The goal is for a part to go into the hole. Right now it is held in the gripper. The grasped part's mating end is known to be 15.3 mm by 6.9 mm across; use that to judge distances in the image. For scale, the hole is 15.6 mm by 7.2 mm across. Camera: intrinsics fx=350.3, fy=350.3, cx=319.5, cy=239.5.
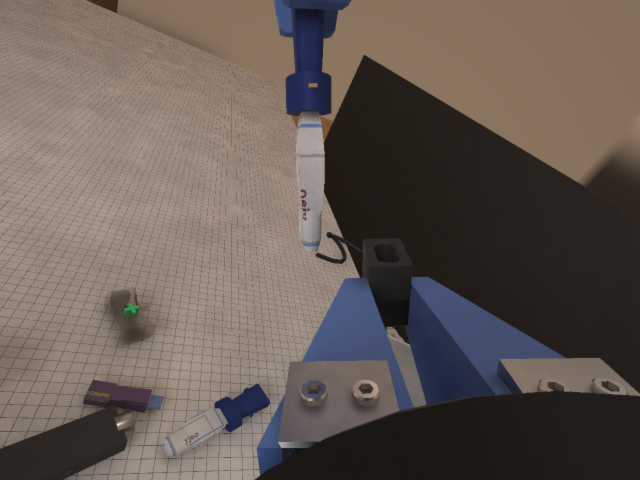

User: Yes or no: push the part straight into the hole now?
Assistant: No. Tilt the part's back end 8 degrees toward the viewer, pivoting on its tip. Twist it 8 degrees clockwise, as seen from its back end. Shift the part 26 mm to the right and 1 mm toward the viewer. Then guide it straight in.
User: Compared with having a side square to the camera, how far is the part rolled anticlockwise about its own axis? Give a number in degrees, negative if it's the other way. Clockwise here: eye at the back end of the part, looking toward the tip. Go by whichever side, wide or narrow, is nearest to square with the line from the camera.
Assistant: 6
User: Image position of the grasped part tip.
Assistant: (310, 247)
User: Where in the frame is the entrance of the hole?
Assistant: (385, 251)
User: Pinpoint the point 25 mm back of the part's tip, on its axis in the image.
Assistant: (309, 175)
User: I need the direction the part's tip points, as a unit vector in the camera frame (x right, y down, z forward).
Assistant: [0.00, 0.96, 0.26]
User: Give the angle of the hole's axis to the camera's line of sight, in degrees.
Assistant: 65
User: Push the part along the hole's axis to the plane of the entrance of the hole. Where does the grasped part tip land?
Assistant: (310, 249)
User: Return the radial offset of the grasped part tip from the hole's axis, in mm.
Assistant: 26
